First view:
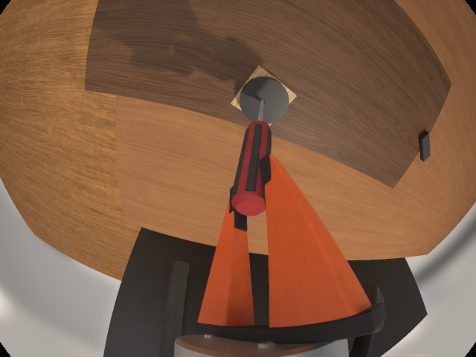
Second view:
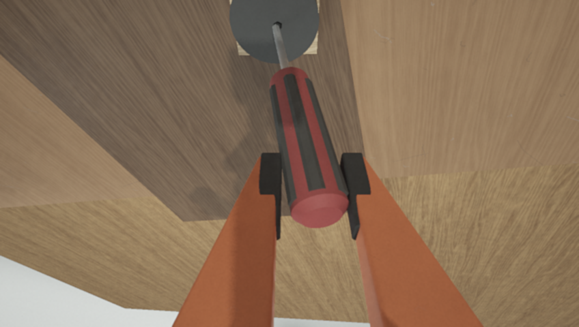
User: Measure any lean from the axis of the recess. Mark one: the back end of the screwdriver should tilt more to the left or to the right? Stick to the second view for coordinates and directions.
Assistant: left
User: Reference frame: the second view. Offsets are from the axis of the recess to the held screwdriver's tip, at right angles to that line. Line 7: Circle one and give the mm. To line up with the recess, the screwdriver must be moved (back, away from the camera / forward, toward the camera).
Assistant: Forward, toward the camera, 1.0 mm
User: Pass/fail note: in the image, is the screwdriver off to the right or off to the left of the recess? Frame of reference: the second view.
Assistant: Off to the left
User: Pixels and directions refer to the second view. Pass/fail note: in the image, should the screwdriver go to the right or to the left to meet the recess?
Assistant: To the right
